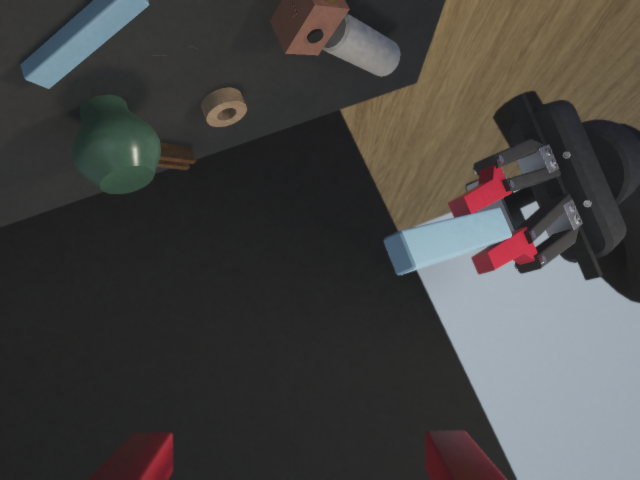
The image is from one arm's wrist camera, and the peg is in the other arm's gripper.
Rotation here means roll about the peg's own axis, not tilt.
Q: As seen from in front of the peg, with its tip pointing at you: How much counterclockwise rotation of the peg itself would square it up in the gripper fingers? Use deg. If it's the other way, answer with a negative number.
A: -5
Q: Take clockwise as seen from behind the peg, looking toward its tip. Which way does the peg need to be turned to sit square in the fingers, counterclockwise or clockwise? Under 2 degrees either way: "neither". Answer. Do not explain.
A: Counterclockwise
